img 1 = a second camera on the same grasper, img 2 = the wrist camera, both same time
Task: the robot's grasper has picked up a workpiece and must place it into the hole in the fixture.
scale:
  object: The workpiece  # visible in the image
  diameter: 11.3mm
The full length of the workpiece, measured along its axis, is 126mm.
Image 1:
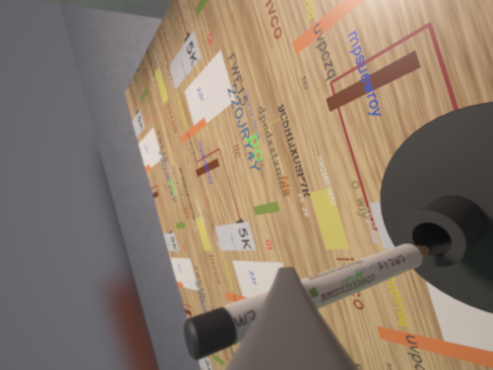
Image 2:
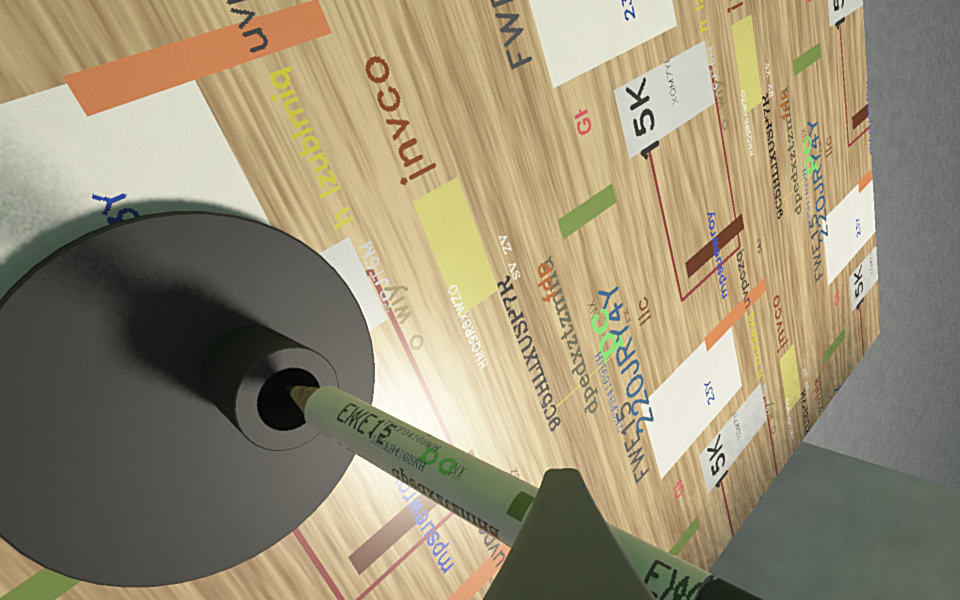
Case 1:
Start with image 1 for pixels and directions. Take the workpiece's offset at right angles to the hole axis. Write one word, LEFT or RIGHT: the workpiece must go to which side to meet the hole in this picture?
LEFT

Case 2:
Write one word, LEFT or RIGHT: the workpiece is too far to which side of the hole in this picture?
RIGHT

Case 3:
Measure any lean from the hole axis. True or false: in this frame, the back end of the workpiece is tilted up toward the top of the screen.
True

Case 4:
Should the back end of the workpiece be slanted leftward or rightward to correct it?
It should be slanted rightward.

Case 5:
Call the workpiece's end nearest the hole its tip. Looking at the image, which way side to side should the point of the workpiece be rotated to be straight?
Left

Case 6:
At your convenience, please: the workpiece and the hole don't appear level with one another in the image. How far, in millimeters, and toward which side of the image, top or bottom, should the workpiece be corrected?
Toward the top, 3.9 mm

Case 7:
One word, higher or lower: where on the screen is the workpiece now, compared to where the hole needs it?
lower

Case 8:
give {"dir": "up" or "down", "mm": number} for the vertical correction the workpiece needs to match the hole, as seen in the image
{"dir": "up", "mm": 3.9}
